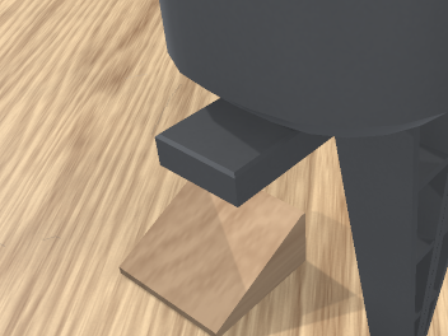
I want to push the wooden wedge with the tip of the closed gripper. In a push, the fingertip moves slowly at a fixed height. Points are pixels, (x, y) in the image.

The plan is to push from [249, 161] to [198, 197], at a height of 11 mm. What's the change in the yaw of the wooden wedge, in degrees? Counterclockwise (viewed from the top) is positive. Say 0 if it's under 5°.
19
